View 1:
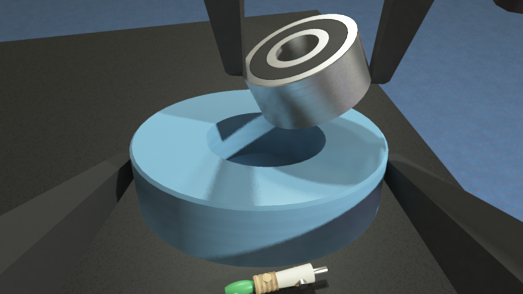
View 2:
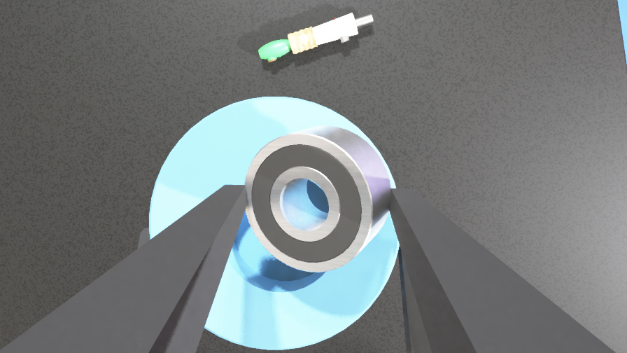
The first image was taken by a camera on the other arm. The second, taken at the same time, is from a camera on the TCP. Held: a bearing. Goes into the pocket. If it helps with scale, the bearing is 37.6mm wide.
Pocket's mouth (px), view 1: (265, 135)
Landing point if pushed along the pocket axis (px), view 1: (311, 119)
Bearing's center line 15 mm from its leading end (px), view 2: (306, 203)
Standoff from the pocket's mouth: 10.7 mm

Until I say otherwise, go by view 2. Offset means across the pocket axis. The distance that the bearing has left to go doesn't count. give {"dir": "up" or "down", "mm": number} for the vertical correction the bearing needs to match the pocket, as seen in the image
{"dir": "down", "mm": 13.6}

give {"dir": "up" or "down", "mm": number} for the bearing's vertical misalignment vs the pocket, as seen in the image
{"dir": "up", "mm": 13.6}
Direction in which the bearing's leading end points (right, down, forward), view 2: [0.42, -0.21, 0.88]
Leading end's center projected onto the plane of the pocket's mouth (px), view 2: (328, 189)
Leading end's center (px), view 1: (313, 90)
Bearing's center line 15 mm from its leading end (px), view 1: (298, 52)
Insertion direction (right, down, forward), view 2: [0.03, 0.01, 1.00]

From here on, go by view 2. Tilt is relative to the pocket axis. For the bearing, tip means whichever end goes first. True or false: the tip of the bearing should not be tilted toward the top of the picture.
True

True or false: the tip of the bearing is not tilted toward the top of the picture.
False
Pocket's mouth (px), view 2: (280, 232)

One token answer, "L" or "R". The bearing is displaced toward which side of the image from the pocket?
R

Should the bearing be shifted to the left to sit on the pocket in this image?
Yes
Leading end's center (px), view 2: (328, 189)
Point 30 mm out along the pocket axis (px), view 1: (266, 40)
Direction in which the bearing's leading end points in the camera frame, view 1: [0.40, 0.70, 0.60]
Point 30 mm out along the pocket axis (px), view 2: (268, 245)
